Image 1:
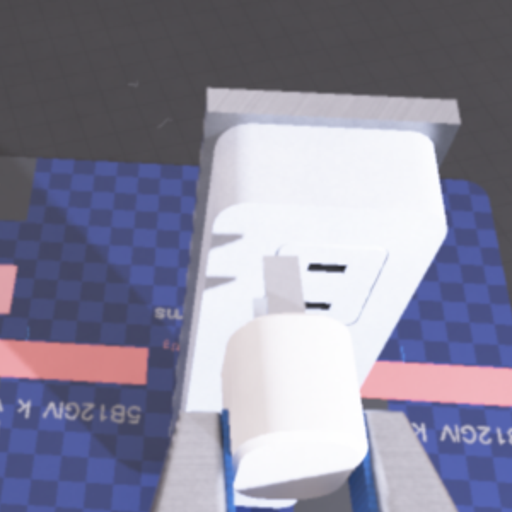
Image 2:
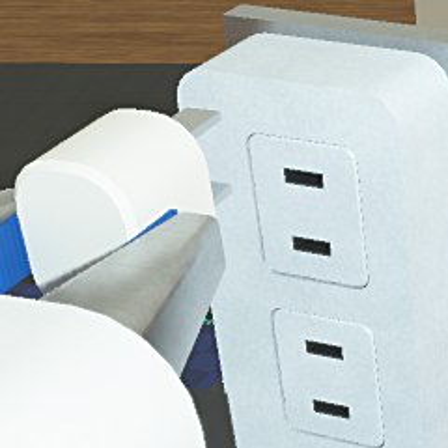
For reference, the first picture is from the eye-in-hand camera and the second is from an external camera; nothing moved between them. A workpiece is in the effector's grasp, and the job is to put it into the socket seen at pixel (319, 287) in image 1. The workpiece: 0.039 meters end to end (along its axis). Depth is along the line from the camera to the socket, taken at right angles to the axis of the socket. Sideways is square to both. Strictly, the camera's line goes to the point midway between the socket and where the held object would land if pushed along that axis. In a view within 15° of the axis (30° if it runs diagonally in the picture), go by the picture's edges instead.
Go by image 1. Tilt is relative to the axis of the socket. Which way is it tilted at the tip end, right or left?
left

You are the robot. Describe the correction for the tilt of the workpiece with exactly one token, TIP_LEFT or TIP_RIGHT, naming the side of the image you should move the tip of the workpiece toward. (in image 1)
TIP_RIGHT

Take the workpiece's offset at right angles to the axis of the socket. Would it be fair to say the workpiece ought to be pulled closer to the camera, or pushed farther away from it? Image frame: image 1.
pushed

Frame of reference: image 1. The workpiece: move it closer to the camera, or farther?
Farther

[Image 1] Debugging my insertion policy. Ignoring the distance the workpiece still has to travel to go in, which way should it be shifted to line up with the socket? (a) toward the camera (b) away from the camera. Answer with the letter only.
b

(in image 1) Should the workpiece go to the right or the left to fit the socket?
It should go to the right.
